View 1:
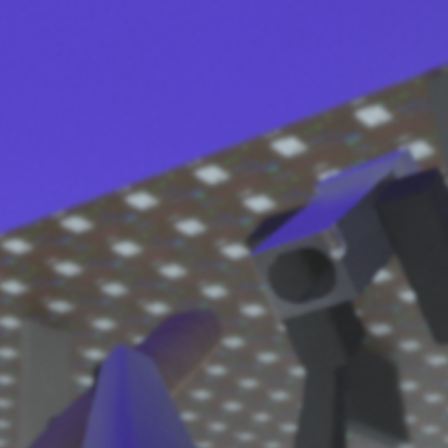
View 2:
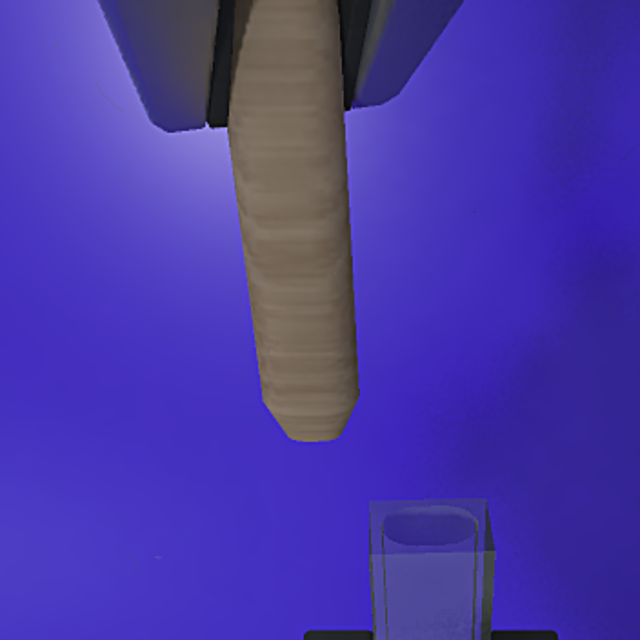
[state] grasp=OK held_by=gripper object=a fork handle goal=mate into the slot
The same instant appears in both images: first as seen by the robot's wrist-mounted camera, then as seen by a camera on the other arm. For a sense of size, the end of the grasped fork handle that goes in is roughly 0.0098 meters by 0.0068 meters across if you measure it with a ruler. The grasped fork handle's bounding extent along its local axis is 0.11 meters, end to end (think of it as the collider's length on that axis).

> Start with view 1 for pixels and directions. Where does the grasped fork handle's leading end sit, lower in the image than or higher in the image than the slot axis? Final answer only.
Lower

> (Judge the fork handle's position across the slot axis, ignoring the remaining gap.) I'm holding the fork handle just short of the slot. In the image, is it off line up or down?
down

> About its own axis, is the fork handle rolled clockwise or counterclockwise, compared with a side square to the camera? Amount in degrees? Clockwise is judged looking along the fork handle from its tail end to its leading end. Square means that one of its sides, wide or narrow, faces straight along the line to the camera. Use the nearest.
Clockwise, 25°

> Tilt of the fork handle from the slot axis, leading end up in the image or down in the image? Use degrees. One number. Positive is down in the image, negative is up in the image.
-1

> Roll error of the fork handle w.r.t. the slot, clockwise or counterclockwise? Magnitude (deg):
Clockwise, 2°

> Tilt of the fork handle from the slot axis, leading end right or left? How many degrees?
Left, 1°

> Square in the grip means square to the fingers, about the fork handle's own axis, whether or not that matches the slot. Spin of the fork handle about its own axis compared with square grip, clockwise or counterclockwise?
Clockwise
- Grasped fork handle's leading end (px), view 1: (201, 323)
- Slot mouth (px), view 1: (301, 275)
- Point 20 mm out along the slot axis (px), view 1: (251, 324)
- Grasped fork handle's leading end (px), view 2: (314, 431)
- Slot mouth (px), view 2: (429, 525)
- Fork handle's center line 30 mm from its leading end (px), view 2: (284, 103)
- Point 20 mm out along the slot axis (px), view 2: (428, 354)
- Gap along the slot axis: 1.19 cm
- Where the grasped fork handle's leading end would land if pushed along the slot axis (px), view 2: (323, 527)
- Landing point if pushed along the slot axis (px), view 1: (233, 296)

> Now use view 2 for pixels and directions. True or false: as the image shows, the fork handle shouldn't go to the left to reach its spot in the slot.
True

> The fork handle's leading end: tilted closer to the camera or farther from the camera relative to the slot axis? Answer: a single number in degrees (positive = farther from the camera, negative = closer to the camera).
1
